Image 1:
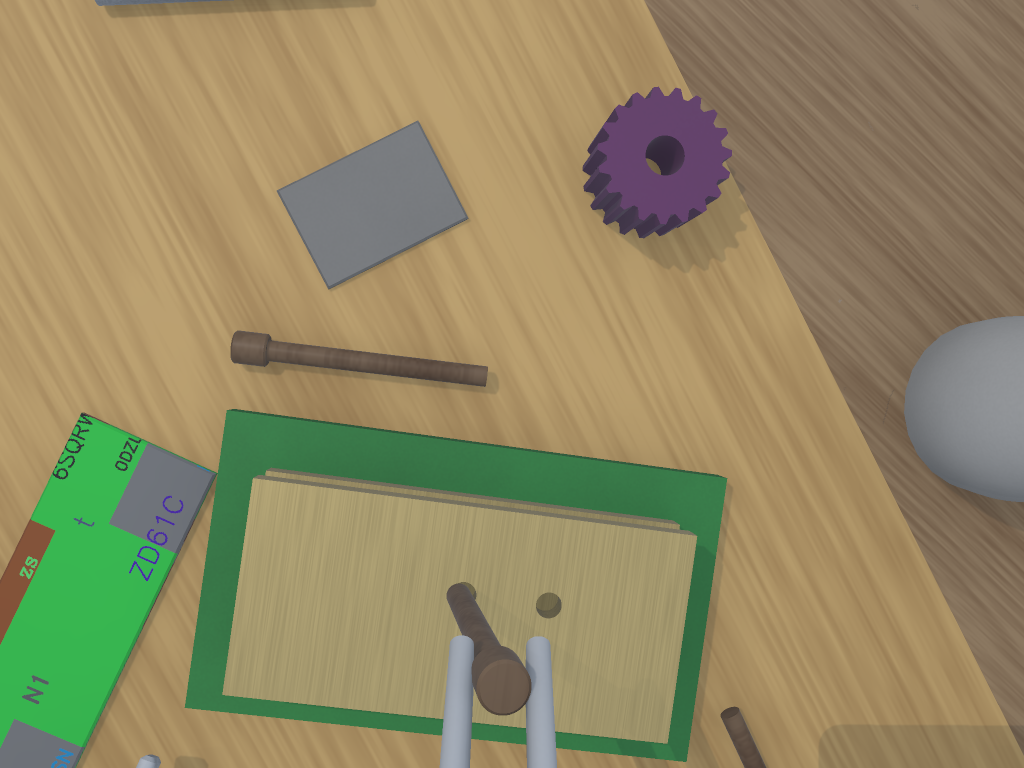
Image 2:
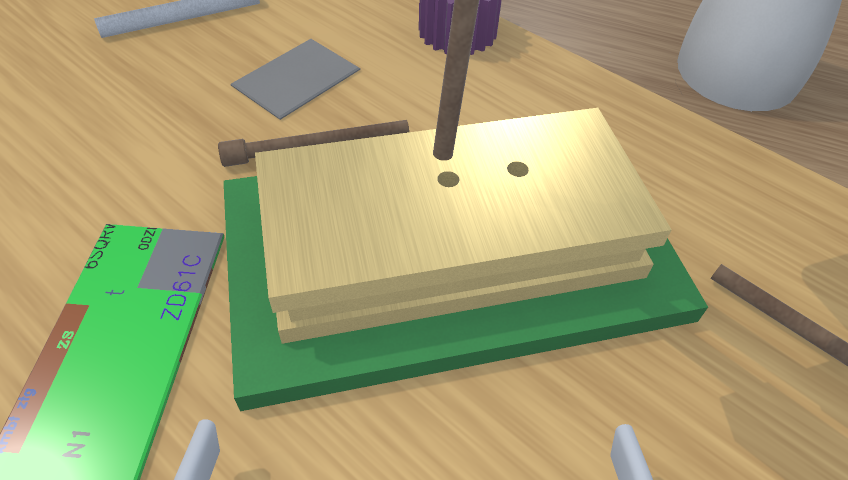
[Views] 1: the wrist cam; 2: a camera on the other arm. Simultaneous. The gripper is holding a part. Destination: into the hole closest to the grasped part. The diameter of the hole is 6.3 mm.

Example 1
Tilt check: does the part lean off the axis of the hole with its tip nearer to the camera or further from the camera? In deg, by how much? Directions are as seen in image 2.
4.0° nearer
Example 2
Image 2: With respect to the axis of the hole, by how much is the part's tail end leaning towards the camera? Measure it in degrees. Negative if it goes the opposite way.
-4.0
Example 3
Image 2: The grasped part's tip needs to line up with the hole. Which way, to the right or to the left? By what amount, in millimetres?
2.1 mm right
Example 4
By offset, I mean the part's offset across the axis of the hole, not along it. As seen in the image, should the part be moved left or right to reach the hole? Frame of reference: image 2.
Right
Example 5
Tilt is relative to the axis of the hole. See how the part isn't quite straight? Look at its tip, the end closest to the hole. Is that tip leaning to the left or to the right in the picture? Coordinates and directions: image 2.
Left
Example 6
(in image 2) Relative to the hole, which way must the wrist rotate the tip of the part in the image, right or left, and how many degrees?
Right, 3.5 degrees
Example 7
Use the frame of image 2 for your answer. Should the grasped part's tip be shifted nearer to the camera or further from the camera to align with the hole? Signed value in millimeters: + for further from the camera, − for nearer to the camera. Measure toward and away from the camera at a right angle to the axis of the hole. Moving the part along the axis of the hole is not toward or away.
-1.3
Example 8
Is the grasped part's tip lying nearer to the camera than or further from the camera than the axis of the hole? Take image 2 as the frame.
further
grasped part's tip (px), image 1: [458, 595]
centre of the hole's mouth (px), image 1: [463, 595]
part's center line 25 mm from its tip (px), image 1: [471, 622]
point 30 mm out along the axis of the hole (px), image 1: [467, 632]
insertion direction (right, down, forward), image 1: [-0.08, -0.02, 1.00]
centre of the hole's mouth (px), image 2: [448, 179]
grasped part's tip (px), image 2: [442, 154]
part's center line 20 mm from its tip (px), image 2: [452, 93]
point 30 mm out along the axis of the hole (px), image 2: [455, 94]
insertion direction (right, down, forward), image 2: [-0.03, 0.62, 0.78]
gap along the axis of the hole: 8.4 mm
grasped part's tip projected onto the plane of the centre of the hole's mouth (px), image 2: [441, 175]
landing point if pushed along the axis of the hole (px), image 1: [457, 586]
